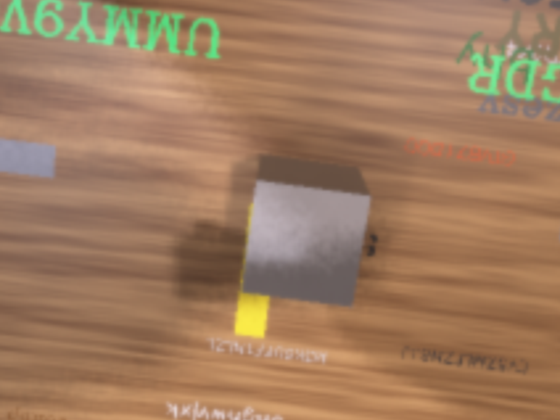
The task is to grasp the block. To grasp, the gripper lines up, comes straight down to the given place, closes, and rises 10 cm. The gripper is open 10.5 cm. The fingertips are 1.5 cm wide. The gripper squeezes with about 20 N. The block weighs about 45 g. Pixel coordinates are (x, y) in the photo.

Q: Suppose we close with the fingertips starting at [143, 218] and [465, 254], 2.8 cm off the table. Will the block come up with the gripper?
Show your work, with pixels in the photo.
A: Way in: clear.
The fingers overlap it by 1.0 cm from their tips.
Width at the pads: 3.5 cm
Once gripped, the pads press on it head-on.
Weight: about 45 g
Center of mass: [303, 225], 0.1 cm horizontally from the middle of where it's gripped
The pads can hold that.
Answer: Yes
